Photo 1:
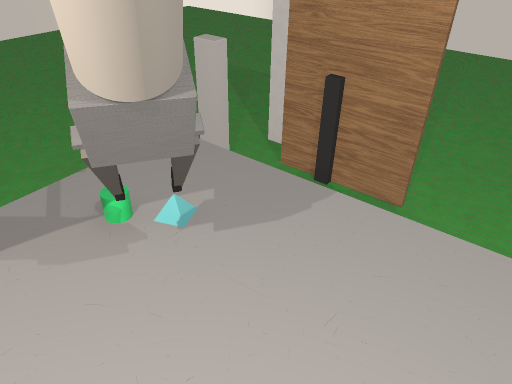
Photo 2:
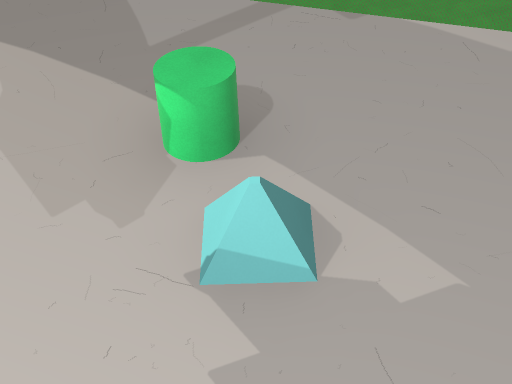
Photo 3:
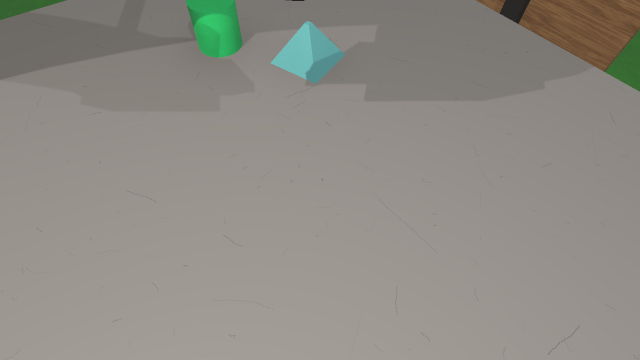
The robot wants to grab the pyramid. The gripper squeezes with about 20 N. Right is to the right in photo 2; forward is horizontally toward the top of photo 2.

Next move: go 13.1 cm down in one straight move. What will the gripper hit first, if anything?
The table
